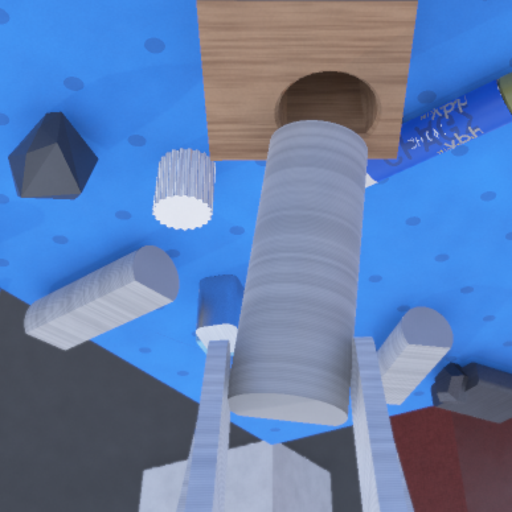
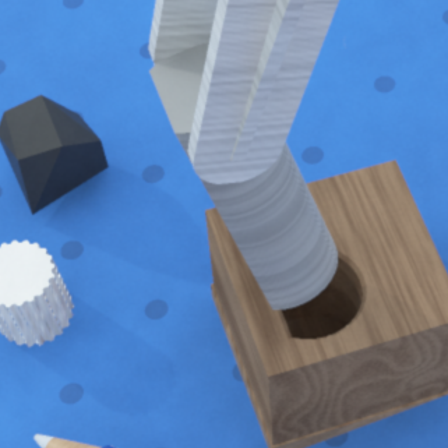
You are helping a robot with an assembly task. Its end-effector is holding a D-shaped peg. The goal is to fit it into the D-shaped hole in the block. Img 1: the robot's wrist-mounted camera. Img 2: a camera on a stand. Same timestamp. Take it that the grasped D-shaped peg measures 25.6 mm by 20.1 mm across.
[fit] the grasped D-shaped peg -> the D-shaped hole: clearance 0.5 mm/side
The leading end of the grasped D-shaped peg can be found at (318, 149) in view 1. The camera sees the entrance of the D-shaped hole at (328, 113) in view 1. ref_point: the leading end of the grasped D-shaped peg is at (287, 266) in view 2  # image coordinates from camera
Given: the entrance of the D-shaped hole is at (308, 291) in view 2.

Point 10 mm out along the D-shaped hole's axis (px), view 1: (330, 138)
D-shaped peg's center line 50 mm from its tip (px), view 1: (295, 336)
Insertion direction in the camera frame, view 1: [-0.05, -0.64, 0.77]
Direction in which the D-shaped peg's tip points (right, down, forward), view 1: [0.10, -0.80, 0.59]
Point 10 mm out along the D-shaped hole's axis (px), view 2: (307, 269)
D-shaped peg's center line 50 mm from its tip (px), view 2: (218, 135)
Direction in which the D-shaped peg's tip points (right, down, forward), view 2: [0.16, 0.58, 0.80]
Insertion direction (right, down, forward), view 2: [-0.12, 0.56, 0.82]
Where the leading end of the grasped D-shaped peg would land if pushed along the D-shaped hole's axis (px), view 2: (288, 287)
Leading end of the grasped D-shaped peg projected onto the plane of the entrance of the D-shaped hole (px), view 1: (317, 126)

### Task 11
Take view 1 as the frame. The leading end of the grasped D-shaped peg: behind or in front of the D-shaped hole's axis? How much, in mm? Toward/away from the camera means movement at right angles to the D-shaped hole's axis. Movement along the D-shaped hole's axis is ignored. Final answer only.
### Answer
Behind, 4.0 mm

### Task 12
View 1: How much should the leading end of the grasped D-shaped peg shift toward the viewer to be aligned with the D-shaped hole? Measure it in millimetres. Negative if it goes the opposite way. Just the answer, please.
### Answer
4.0

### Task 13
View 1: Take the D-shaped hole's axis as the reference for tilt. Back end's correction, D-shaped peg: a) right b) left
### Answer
a

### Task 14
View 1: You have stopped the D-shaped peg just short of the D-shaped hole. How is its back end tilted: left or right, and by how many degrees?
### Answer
Left, 9°

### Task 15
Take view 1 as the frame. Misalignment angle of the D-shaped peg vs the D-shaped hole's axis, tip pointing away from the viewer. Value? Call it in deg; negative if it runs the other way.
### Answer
-13

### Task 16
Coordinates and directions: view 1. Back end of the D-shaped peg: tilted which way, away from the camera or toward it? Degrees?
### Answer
Away from the camera, 13°

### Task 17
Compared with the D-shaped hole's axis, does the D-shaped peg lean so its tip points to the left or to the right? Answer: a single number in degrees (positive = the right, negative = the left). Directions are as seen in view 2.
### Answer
16

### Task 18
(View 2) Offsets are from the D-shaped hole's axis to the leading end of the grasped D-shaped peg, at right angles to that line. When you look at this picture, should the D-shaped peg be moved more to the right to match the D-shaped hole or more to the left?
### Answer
right

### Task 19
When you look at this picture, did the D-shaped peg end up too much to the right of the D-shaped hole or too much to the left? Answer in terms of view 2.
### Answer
left

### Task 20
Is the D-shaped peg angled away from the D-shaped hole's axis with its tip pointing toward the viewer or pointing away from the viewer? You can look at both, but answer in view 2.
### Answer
Toward

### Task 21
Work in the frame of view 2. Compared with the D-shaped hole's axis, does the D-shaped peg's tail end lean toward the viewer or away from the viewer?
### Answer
Away
